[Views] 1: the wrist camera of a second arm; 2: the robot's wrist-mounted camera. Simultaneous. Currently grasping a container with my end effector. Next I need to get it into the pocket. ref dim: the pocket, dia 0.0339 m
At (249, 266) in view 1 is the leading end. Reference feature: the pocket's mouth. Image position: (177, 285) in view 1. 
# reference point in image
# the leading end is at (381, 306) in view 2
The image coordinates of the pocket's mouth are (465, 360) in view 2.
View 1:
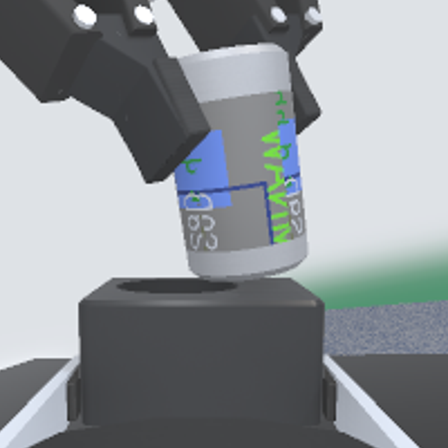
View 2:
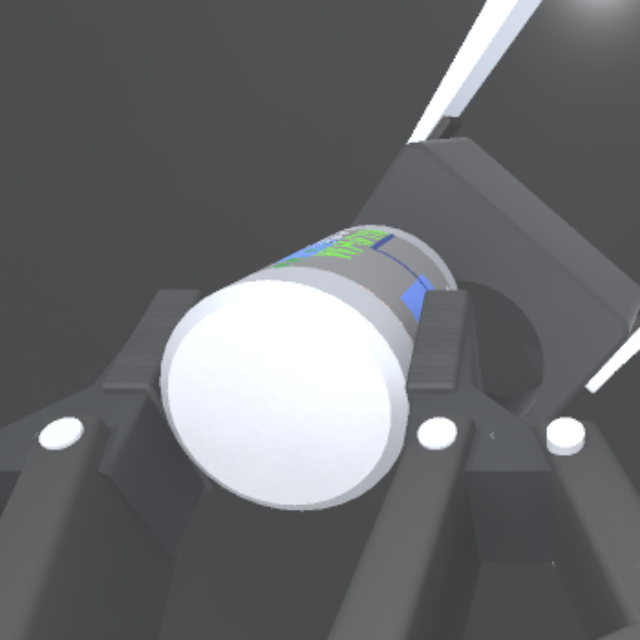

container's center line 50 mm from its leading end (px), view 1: (223, 75)
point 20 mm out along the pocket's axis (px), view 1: (177, 212)
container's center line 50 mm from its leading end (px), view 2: (292, 395)
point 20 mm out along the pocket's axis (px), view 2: (429, 394)
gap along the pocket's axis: 5.1 mm
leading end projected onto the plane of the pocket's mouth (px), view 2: (392, 299)
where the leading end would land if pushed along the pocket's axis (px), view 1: (248, 285)
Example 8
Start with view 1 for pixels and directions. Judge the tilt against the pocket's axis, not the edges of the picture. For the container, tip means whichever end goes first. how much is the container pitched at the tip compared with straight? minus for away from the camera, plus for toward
-8°
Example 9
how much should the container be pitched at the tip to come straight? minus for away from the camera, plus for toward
+8°
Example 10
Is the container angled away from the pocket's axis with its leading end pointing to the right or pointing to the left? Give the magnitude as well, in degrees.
right, 8°
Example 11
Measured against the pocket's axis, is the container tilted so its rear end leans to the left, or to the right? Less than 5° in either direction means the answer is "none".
left
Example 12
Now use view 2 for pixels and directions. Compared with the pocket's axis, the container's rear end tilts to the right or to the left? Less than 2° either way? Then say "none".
right
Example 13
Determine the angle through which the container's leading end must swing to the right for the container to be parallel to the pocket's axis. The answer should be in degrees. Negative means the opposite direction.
11
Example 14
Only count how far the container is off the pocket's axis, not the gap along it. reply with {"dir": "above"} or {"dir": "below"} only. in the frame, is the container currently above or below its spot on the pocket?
{"dir": "above"}
